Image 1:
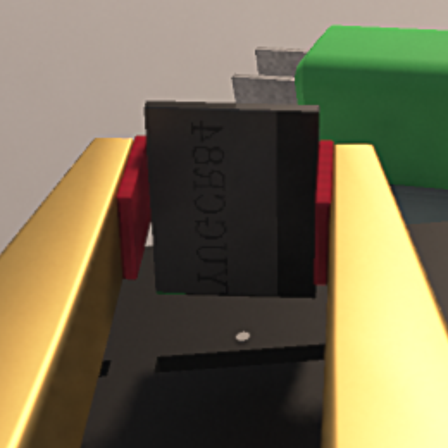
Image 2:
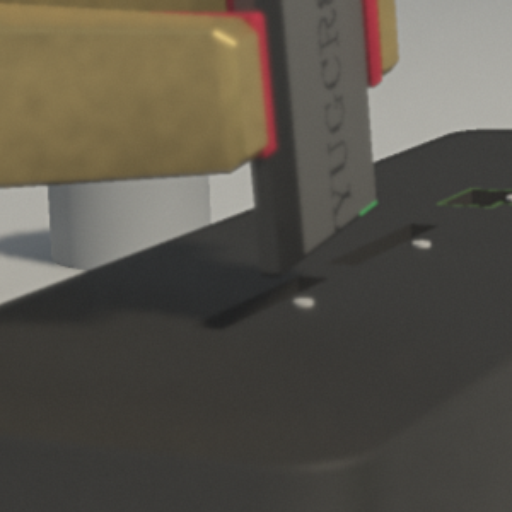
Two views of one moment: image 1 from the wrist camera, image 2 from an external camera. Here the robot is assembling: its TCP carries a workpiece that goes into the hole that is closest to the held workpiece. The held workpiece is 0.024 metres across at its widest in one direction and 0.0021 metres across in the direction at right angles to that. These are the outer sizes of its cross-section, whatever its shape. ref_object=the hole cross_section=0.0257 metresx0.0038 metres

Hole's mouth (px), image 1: (240, 358)
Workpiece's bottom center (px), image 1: (236, 293)
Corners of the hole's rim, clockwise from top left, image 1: (157, 356), (327, 343), (326, 359), (153, 373)
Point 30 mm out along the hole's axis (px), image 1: (208, 187)
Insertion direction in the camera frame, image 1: [0.11, 0.85, 0.51]
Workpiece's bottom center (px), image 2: (321, 239)
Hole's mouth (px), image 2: (262, 301)
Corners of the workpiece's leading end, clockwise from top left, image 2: (261, 277), (358, 204), (376, 205), (280, 278)
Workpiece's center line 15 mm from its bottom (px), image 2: (309, 95)
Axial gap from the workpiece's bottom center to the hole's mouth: 6.9 mm
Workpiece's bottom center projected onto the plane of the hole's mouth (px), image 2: (322, 305)
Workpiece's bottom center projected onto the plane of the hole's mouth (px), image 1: (243, 329)
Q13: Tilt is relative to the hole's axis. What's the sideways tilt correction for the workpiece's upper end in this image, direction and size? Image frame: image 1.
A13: Left, 7°
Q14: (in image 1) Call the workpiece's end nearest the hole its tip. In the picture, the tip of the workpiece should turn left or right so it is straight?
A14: right
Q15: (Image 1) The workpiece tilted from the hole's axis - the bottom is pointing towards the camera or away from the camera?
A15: Away
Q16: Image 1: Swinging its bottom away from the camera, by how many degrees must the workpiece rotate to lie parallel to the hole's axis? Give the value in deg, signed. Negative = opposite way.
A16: -2
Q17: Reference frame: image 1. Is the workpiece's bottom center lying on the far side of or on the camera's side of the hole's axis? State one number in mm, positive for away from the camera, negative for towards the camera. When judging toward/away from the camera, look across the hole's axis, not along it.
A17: 6.8
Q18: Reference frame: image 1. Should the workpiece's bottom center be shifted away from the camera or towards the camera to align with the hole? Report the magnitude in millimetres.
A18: 6.8 mm towards
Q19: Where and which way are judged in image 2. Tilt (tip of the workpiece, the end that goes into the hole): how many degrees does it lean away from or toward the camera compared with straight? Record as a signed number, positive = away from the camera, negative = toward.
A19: 7°
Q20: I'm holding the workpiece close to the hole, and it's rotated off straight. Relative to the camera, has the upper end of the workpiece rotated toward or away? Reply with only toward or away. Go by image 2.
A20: toward
